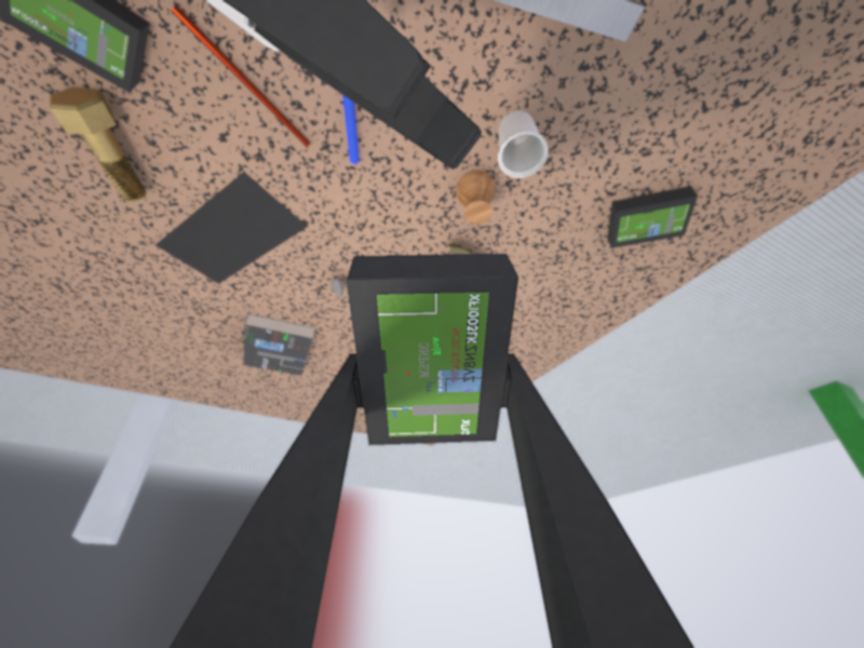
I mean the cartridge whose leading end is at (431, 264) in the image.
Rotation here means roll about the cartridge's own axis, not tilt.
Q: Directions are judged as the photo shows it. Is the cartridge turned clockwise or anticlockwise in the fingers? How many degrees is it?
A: anticlockwise, 2 degrees
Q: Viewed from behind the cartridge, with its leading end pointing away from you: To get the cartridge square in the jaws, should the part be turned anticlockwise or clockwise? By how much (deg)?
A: anticlockwise, 2 degrees
